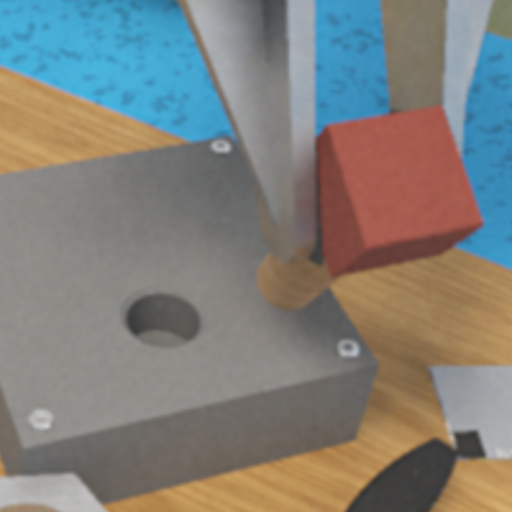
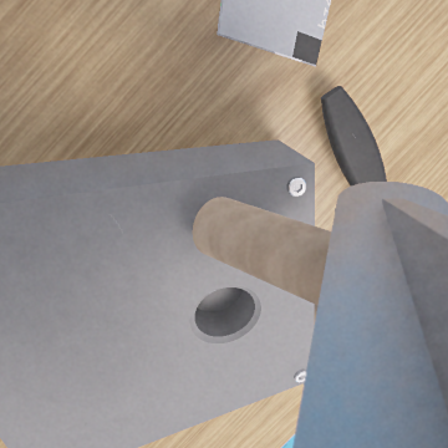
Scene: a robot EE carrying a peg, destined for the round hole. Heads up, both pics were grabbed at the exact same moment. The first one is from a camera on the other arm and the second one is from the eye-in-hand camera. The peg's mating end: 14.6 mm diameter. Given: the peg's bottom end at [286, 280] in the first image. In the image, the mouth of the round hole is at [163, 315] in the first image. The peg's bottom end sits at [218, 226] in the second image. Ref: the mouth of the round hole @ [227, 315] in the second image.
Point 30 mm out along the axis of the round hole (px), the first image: [175, 217]
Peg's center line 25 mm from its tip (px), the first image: [325, 246]
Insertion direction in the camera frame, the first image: [-0.08, 0.70, 0.71]
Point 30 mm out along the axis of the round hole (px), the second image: [258, 395]
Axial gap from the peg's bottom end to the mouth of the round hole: 3.7 mm
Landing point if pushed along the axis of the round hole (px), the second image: [214, 220]
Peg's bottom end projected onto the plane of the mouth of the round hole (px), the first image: [284, 292]
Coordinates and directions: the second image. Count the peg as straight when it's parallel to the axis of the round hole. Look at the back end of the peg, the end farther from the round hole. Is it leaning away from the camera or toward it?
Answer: Away
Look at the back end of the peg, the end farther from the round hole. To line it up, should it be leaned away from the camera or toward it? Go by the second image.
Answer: Toward it
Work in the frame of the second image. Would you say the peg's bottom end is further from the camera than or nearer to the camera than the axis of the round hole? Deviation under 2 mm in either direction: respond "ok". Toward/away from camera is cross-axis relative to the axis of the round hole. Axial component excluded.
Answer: Nearer
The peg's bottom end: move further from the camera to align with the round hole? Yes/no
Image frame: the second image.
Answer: Yes
